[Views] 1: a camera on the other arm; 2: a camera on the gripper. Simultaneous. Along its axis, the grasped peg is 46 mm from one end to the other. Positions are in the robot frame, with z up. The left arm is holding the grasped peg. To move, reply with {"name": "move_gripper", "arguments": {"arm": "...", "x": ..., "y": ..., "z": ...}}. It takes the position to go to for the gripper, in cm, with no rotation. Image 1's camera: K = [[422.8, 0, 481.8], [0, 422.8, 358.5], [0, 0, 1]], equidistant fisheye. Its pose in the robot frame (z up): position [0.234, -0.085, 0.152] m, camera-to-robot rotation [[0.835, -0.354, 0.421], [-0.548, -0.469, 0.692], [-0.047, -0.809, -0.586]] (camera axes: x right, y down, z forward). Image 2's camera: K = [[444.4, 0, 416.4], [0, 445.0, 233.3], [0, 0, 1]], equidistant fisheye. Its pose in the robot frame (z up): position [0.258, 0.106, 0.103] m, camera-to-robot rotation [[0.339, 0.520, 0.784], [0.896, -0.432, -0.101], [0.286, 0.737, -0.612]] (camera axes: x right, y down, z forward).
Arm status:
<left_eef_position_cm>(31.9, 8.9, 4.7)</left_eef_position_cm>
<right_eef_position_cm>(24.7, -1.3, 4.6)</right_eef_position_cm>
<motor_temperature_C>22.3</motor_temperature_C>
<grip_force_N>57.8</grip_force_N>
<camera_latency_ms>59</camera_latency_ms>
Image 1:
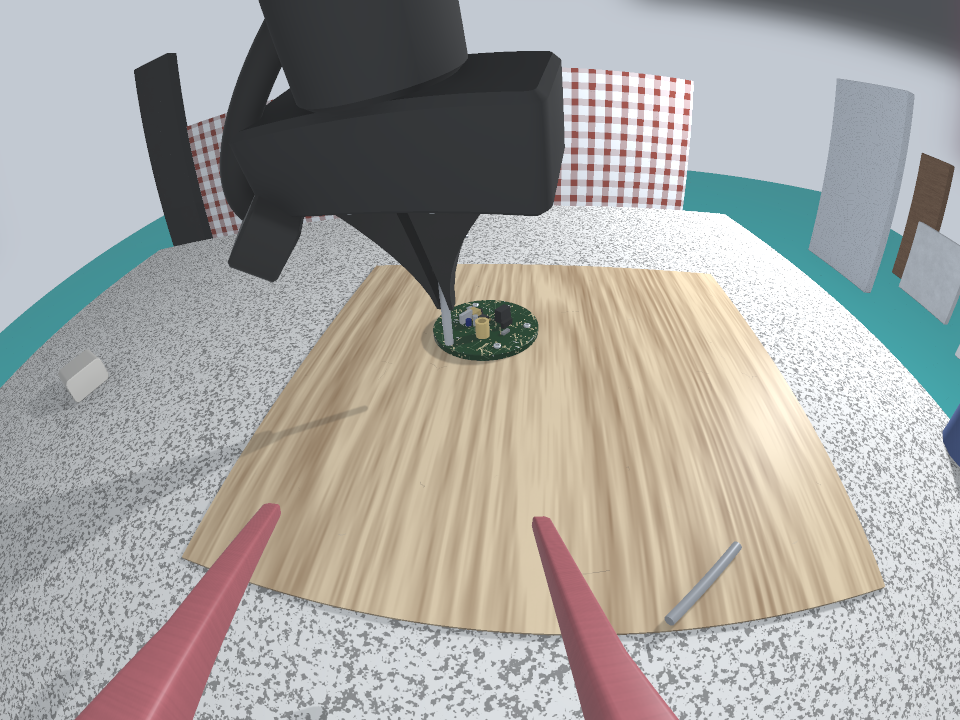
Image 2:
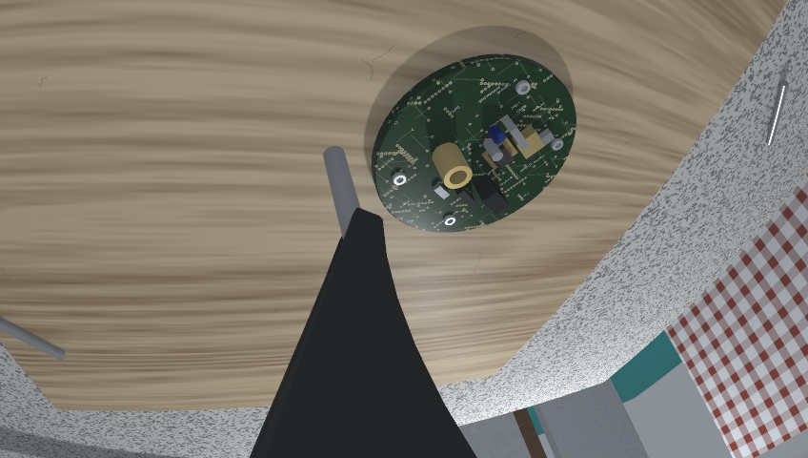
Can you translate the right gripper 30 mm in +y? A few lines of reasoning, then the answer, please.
Now at (24.7, -1.3, 4.6)
Move by (0.0, 3.0, 0.0)
x: 24.7 + 0.0 = 24.7
y: -1.3 + 3.0 = 1.7
z: 4.6 + 0.0 = 4.6
Final answer: {"name": "move_gripper", "arguments": {"arm": "right", "x": 24.7, "y": 1.7, "z": 4.6}}
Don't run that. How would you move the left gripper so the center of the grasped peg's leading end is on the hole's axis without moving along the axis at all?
{"name": "move_gripper", "arguments": {"arm": "left", "x": 35.5, "y": 11.2, "z": 4.7}}
